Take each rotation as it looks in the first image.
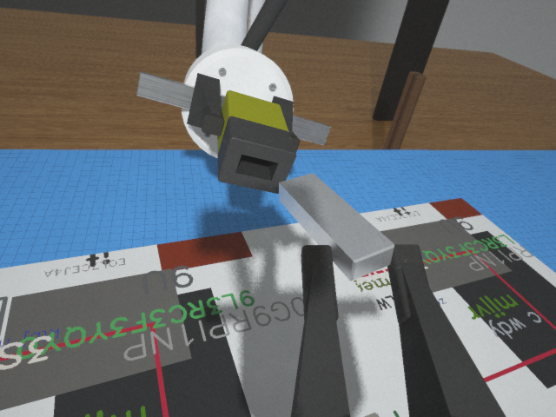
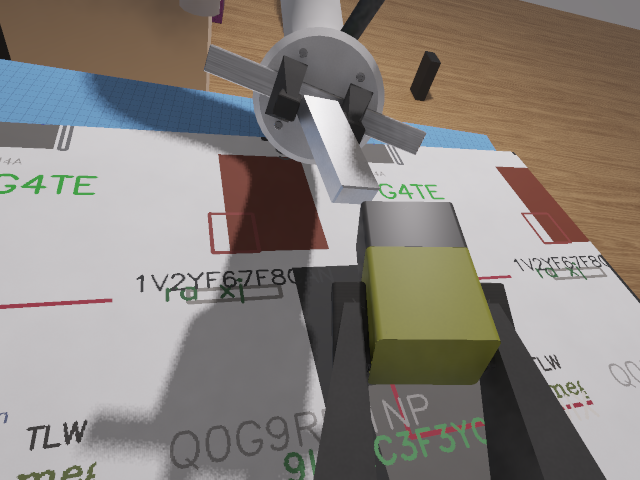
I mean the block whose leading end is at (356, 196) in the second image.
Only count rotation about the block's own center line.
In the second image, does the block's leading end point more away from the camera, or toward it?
toward

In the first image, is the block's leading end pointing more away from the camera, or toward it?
away
